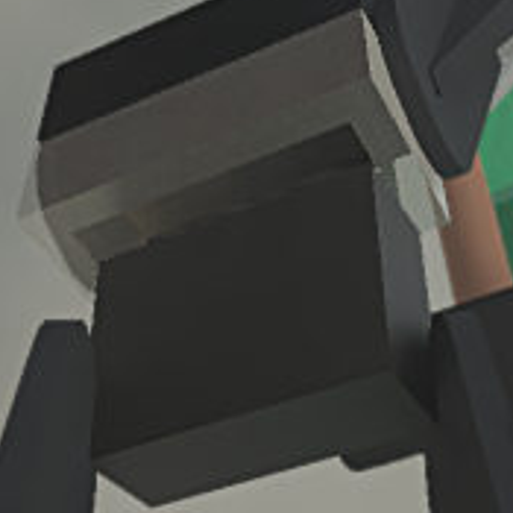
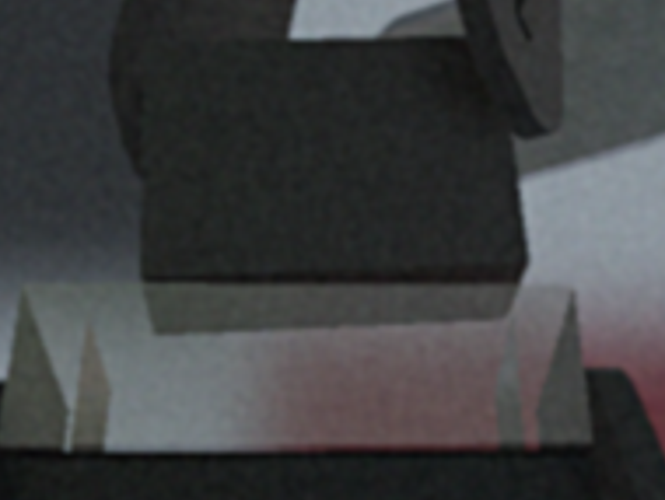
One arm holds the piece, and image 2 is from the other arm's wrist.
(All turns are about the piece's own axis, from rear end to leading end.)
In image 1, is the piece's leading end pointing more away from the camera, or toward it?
Away

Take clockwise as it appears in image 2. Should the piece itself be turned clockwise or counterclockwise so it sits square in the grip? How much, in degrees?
29 degrees counterclockwise
